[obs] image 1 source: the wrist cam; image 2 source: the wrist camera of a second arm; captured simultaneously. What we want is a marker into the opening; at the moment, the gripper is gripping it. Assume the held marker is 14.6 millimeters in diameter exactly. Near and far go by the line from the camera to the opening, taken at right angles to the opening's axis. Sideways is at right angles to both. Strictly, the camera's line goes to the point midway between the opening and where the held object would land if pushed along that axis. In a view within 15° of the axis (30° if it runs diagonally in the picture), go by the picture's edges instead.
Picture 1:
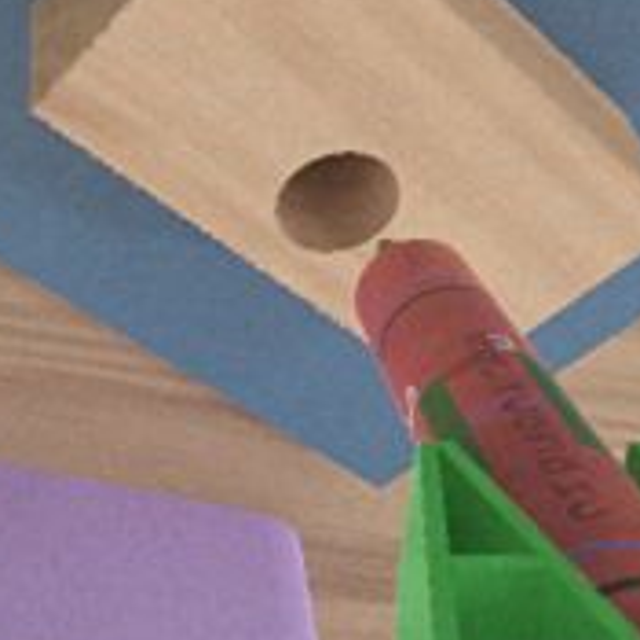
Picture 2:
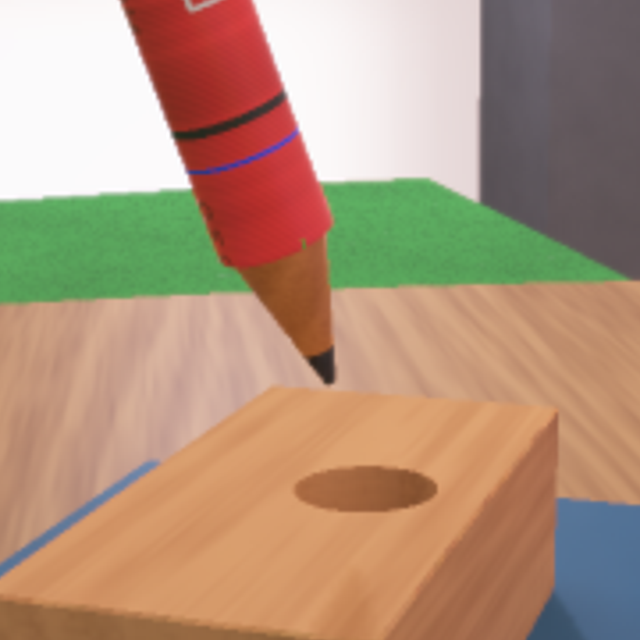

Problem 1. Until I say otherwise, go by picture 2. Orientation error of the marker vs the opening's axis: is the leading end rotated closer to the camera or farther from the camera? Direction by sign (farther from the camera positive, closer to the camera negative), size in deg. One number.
10
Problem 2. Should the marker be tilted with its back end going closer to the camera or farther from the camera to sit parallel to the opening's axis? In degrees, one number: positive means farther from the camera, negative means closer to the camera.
10
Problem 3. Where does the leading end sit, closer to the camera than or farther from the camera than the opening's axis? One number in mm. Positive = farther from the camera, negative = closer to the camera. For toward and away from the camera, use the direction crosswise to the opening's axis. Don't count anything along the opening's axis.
2.3
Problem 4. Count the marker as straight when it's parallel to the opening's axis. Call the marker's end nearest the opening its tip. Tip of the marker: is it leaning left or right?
Right.
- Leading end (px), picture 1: (383, 244)
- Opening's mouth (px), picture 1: (337, 204)
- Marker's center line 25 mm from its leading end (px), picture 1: (422, 309)
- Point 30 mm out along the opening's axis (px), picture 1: (374, 343)
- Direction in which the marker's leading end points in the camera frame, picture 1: [0.06, -0.46, 0.89]
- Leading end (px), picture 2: (330, 382)
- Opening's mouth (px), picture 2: (365, 488)
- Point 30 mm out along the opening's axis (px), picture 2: (363, 255)
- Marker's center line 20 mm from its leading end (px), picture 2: (276, 241)
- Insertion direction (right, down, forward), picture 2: [-0.01, 0.94, 0.34]
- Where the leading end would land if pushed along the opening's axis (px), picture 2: (332, 483)
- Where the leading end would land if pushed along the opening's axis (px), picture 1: (365, 186)
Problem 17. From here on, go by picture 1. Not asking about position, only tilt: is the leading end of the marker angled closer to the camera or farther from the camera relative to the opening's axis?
Farther
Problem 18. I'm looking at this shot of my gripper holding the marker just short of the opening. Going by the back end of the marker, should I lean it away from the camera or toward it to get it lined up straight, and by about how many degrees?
Away from the camera, 20°
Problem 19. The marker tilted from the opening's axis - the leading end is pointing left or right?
Left
